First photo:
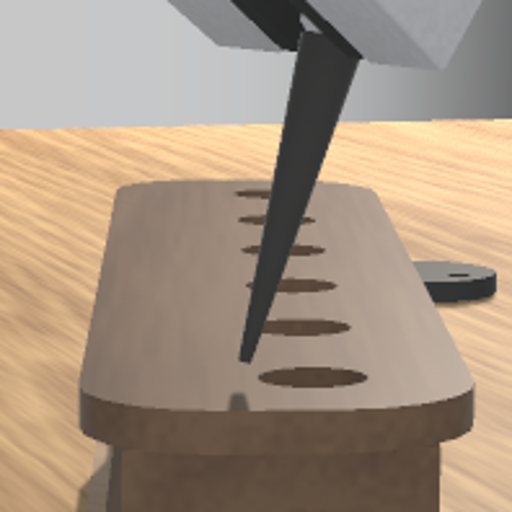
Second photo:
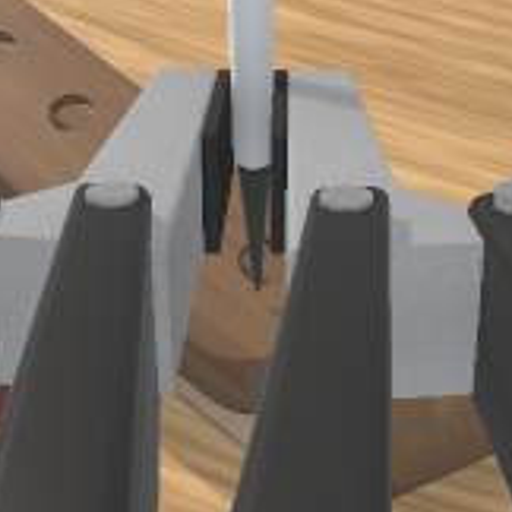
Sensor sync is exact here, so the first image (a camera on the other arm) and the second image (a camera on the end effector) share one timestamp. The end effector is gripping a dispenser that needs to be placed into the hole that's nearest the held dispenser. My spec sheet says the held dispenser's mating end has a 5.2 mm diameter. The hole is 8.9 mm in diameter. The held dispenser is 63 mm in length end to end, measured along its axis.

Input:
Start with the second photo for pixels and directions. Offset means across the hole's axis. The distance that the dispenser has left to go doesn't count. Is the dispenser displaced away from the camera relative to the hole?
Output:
No
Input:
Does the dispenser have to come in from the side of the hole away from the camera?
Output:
No
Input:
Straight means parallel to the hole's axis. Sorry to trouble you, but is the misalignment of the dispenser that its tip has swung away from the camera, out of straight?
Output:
No
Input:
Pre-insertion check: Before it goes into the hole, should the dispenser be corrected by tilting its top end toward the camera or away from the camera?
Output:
Its top end should be tilted 20° toward the camera.
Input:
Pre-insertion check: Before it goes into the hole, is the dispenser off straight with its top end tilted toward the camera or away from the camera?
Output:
Its top end is tilted 20° away from the camera.
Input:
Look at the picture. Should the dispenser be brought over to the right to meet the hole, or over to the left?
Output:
right
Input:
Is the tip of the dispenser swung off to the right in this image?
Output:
No.
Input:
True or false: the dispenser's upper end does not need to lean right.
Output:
true
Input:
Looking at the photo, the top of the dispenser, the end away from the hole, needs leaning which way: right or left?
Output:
left
